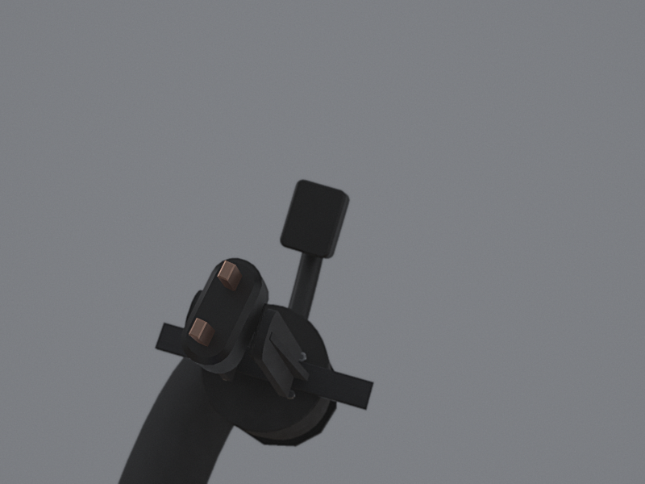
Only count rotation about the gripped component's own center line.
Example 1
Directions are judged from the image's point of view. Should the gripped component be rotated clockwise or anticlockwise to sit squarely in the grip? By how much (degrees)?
8.2° anticlockwise
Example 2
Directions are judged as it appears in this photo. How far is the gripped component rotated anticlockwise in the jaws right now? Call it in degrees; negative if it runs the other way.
-8.2
